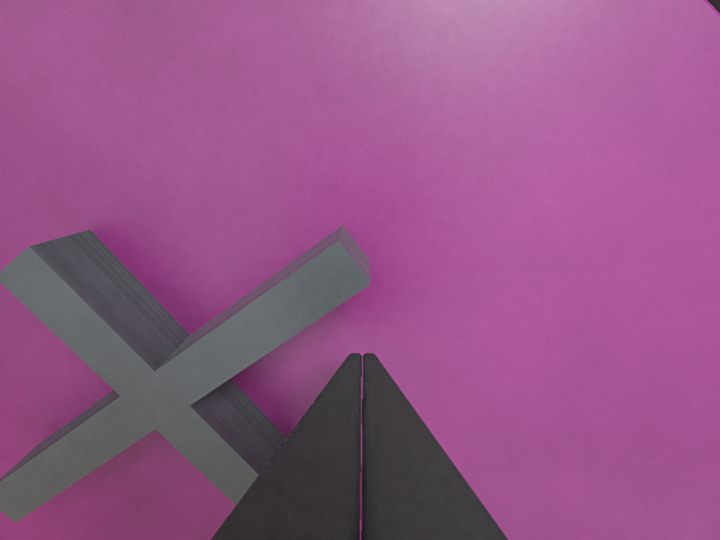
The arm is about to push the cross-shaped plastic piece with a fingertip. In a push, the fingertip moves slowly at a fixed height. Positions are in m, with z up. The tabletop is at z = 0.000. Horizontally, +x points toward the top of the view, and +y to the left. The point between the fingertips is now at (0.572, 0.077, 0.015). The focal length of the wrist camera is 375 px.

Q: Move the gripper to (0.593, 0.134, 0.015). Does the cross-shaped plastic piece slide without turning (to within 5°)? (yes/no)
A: no
